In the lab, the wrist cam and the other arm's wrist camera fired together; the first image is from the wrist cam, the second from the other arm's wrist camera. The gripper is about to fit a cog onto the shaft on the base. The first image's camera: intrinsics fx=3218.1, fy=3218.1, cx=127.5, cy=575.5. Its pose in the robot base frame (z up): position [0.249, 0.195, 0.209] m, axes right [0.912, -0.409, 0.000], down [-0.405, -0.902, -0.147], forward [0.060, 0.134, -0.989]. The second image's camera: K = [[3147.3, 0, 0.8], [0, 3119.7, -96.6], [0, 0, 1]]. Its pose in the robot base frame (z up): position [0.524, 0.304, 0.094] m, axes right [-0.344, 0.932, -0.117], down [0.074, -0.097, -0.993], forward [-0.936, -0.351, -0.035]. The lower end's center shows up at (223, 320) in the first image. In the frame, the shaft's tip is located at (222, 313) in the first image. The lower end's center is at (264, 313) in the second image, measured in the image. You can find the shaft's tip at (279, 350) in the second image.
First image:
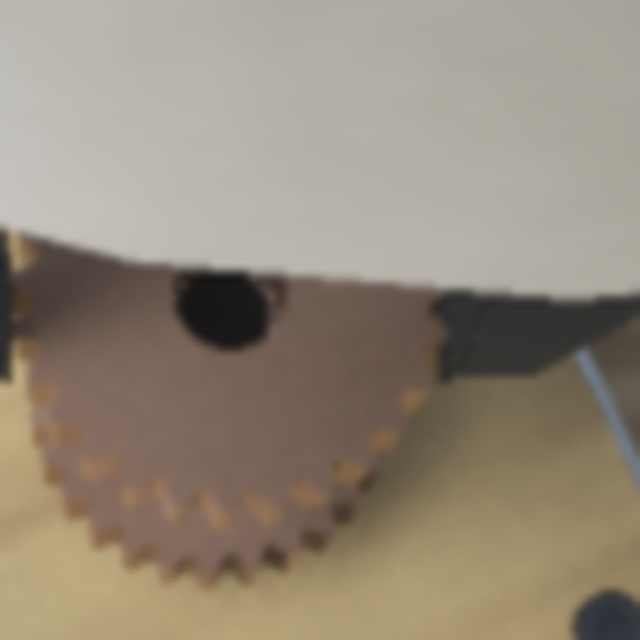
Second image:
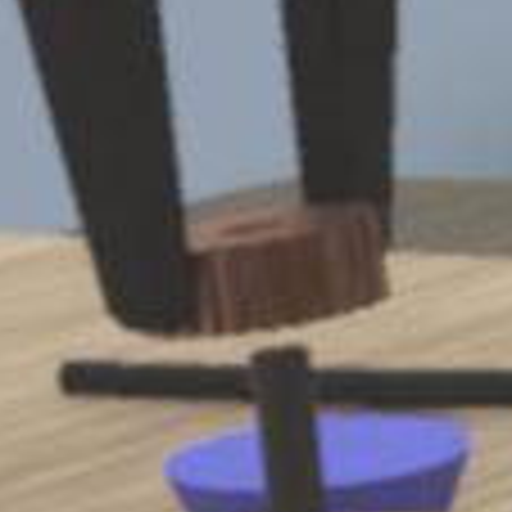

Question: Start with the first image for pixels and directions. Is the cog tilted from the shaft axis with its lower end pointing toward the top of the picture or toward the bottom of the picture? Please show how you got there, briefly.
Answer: Lower end at (223, 320)
10 mm back along its center line: (232, 285)
If it were straight, that would be at (229, 274)
The difference has a component of 10.7 px toward the bottom of the picture
At about 20.17 px/mm, that's 10.7 / 20.17 = 0.5 mm
Its upper end leans asin(0.5 / 10) = 3° that way, so its lower end points toward the top of the picture
Answer: Up
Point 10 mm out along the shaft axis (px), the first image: (228, 267)
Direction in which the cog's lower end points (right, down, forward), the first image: [-0.01, 0.09, 1.00]
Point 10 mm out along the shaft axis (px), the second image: (265, 234)
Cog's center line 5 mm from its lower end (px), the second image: (255, 255)
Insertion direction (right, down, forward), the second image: [0.12, 0.99, 0.04]
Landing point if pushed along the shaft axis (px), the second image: (269, 350)
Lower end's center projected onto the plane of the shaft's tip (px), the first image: (221, 334)
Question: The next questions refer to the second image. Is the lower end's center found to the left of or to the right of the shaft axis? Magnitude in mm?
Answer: 0.8 mm left
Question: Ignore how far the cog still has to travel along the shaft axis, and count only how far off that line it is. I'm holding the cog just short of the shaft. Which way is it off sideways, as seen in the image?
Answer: Left.
